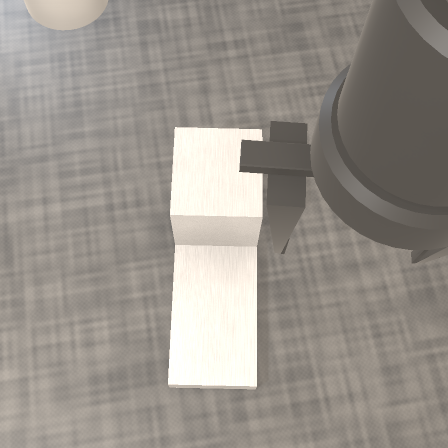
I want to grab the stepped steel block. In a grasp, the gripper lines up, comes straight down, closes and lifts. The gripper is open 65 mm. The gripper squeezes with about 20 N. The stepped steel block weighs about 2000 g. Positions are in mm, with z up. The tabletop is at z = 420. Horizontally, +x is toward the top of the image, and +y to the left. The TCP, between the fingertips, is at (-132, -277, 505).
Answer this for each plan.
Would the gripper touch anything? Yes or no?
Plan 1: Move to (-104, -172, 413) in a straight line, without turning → Yes
